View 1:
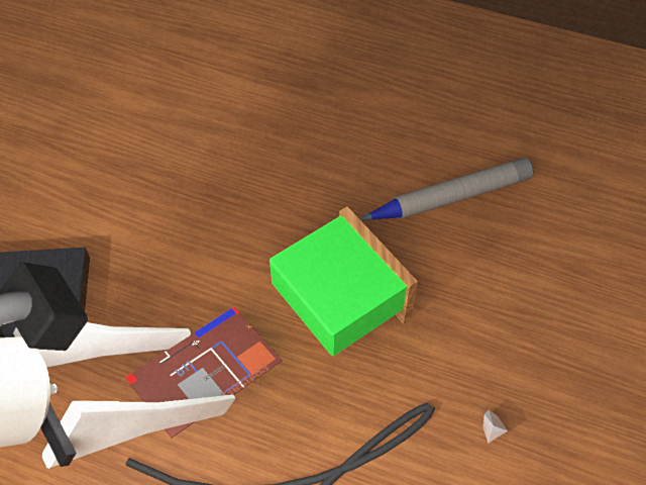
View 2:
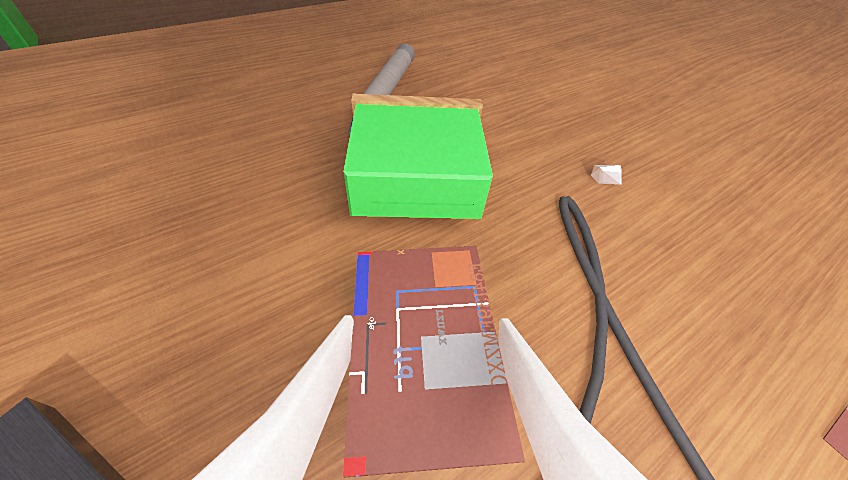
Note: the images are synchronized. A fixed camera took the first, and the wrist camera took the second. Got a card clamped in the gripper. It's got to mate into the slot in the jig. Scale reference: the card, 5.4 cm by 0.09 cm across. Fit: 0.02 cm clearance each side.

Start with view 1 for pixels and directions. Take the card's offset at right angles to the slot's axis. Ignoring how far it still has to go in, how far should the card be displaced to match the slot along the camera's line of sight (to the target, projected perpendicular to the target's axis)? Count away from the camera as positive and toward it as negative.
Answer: +3.0 mm

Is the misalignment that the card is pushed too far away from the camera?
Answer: No

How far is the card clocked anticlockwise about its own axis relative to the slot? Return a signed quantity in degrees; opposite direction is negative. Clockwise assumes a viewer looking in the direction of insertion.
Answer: 3

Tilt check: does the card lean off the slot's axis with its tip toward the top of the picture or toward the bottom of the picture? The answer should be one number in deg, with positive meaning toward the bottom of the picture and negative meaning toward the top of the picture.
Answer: -1

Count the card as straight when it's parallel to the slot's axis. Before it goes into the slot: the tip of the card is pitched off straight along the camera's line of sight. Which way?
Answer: Away from the lens

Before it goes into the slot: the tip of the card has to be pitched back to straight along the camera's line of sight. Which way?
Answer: Toward the lens

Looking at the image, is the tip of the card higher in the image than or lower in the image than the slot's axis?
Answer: higher

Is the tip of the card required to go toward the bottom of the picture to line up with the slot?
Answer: yes

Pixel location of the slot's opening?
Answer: (302, 313)

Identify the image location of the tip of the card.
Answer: (257, 333)

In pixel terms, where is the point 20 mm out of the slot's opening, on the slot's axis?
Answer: (278, 328)

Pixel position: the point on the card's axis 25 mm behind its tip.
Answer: (227, 353)

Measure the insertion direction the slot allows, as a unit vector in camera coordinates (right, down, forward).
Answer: [0.81, -0.50, 0.32]

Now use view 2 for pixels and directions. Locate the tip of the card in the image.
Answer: (417, 249)

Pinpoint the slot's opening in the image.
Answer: (422, 203)

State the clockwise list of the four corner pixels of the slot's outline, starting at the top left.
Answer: (372, 201), (472, 204), (471, 206), (372, 203)

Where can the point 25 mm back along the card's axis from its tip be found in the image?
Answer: (421, 295)

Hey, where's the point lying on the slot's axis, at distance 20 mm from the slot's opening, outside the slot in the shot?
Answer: (423, 232)

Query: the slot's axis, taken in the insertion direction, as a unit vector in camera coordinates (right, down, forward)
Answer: [-0.02, -0.77, 0.64]

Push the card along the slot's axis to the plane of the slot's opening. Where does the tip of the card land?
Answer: (416, 196)

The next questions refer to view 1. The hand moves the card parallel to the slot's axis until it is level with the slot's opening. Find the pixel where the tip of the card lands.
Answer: (299, 306)

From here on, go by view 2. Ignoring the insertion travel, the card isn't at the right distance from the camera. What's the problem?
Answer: It's too close to the camera.

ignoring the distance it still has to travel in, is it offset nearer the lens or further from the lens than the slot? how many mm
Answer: nearer the lens, 5.0 mm
